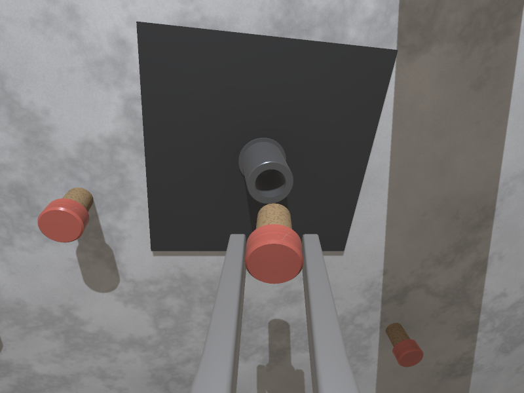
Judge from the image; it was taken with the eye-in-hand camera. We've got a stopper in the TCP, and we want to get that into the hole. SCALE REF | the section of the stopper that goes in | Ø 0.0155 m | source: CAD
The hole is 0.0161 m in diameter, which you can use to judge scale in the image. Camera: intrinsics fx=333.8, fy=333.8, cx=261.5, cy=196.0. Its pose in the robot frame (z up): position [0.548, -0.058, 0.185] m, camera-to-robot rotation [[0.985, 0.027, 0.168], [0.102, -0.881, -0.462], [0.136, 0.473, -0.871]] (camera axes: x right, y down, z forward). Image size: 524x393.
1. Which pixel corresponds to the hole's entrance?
[270, 183]
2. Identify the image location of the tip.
[273, 217]
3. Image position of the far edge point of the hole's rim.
[274, 196]
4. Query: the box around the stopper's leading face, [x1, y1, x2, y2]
[257, 203, 290, 230]
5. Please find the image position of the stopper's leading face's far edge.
[278, 230]
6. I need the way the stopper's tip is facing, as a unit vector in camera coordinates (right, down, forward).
[0.03, -0.52, 0.85]
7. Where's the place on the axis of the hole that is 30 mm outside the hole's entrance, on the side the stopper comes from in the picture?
[281, 214]
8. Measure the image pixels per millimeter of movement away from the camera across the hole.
1.7
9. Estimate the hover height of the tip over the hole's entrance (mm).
28 mm
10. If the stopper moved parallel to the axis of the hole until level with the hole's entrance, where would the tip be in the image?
[264, 188]
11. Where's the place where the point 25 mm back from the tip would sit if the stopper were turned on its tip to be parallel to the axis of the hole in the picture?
[285, 252]
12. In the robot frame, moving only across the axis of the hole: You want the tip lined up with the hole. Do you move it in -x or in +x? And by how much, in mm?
+x, 3 mm
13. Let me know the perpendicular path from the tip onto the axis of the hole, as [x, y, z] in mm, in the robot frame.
[2.6, 2.9, 0.0]
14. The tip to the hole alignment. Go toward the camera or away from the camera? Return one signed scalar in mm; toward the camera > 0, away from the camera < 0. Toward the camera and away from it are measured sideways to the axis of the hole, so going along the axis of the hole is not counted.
+2
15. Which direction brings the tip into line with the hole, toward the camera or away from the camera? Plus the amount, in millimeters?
toward, 2 mm
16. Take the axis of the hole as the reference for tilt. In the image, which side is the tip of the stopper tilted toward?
Right
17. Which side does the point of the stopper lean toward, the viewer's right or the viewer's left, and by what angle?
The viewer's right, 10.0°
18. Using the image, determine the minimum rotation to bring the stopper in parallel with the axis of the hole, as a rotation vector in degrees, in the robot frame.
[-4, 9, 0]
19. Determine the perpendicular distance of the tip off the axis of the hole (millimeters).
4 mm
